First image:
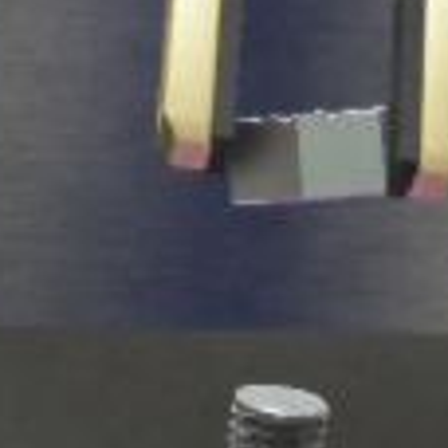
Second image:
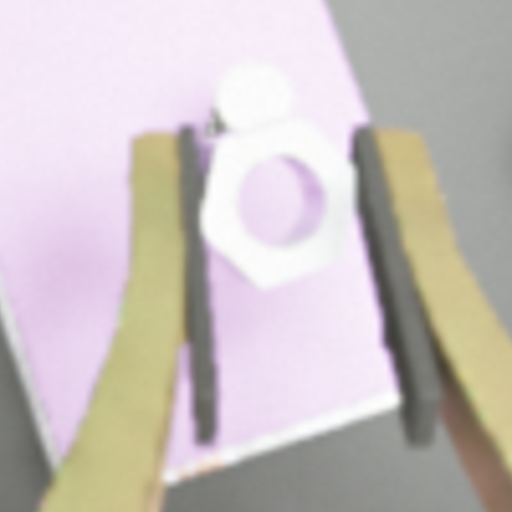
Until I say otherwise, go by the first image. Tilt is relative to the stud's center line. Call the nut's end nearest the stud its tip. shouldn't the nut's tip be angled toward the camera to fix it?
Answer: no
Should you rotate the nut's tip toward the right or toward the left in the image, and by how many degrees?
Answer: Toward the left, 13°
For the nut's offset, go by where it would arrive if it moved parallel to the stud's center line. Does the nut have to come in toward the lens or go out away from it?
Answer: in
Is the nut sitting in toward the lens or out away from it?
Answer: out
